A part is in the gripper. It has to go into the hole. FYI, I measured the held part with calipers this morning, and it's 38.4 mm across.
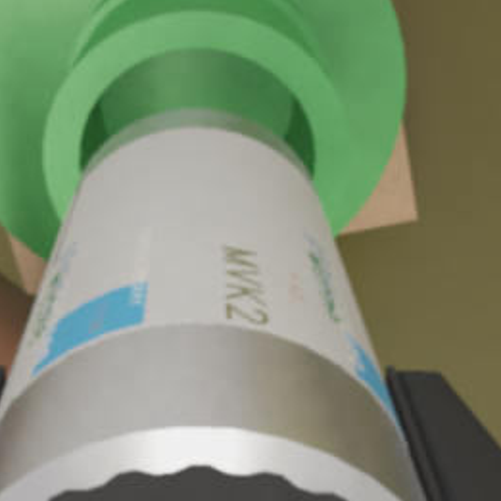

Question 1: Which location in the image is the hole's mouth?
[197, 161]
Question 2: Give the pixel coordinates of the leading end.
[195, 219]
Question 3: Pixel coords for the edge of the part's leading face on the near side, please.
[195, 116]
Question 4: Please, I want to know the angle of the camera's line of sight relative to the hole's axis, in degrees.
24.1°
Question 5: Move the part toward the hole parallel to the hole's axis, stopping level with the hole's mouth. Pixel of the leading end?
[195, 170]
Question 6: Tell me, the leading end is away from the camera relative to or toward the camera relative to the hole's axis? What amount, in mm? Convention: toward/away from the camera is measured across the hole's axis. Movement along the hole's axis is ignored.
away, 1.8 mm
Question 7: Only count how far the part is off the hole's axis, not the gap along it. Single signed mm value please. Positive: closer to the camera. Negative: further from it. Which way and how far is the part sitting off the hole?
-1.8
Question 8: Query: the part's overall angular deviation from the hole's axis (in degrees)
0.1°
